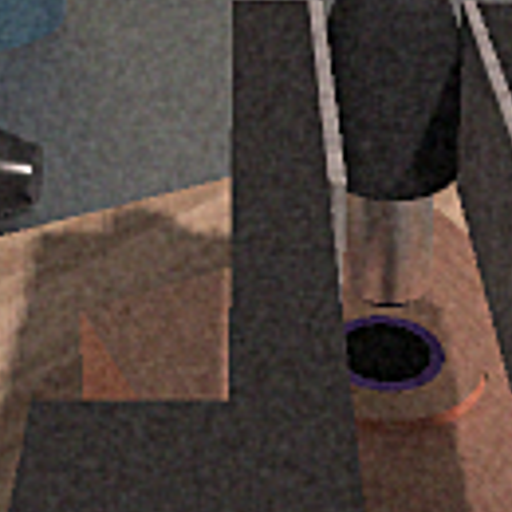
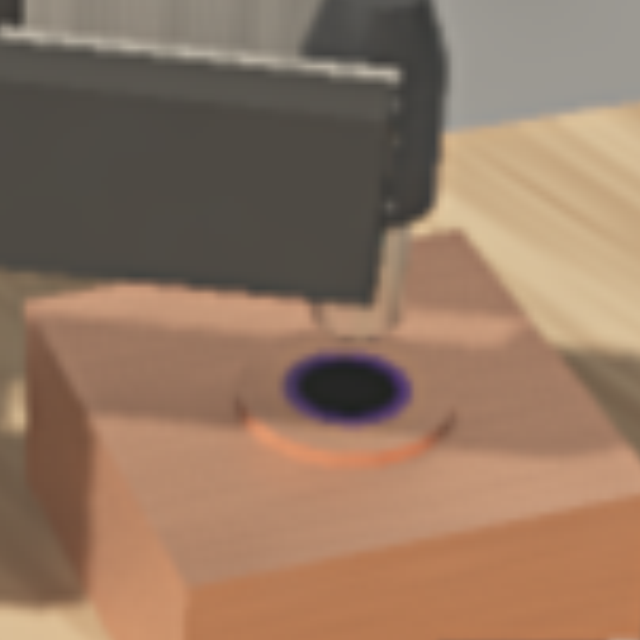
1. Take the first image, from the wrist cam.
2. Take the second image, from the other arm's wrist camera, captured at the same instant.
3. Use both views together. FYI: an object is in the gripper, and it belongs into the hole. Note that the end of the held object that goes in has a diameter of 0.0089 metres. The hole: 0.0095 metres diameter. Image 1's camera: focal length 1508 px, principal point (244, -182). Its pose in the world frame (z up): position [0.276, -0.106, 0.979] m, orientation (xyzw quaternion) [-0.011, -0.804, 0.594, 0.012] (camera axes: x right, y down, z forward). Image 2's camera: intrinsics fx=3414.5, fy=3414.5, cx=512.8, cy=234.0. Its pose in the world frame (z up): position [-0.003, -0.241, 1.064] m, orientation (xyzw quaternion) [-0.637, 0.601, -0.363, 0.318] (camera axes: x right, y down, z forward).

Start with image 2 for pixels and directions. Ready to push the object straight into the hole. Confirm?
Yes. It's lined up and straight, so guide it straight in.
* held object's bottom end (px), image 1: (387, 289)
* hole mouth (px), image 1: (384, 352)
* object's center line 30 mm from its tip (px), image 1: (392, 14)
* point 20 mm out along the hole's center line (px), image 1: (391, 178)
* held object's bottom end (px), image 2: (354, 323)
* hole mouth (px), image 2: (347, 388)
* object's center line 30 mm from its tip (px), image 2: (376, 35)
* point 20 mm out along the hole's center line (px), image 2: (359, 205)
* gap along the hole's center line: 7.3 mm
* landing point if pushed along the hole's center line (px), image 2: (349, 388)
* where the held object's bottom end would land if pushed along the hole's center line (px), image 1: (384, 351)
